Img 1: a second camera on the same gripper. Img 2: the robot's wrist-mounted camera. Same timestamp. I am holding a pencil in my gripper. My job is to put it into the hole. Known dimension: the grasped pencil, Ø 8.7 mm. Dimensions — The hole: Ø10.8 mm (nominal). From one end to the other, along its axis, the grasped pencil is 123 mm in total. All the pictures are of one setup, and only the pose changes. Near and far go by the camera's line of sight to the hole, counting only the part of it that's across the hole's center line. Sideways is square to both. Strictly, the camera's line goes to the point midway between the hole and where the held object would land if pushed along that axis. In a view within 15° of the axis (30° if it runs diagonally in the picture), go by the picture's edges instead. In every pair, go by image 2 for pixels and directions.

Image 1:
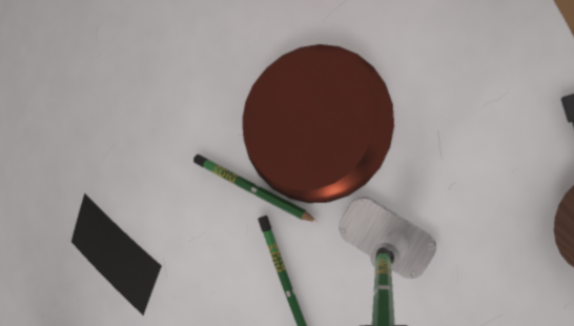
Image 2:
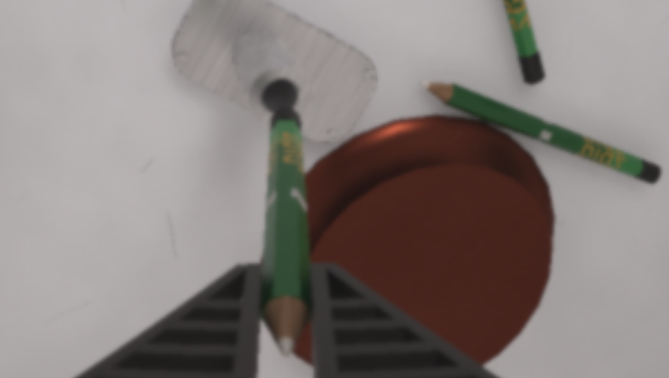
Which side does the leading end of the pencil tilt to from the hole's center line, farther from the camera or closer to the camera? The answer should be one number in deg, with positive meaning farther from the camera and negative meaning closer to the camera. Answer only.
8
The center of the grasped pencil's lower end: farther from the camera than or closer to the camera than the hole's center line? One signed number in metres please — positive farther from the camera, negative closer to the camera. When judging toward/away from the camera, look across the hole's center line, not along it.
0.004
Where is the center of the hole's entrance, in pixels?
(280, 97)

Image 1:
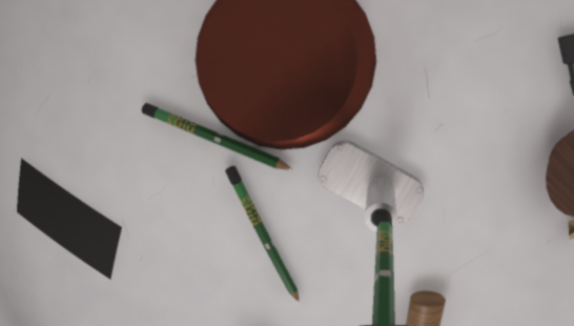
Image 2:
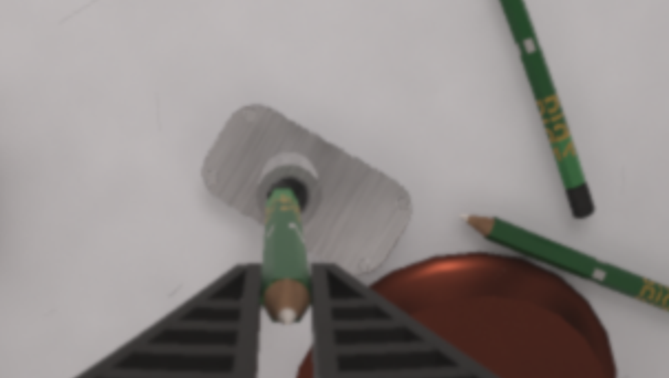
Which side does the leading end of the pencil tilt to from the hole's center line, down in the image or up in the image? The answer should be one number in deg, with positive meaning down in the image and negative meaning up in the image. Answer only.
-1
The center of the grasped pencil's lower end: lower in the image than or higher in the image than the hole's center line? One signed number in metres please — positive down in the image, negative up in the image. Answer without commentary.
0.000
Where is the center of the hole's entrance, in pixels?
(289, 196)
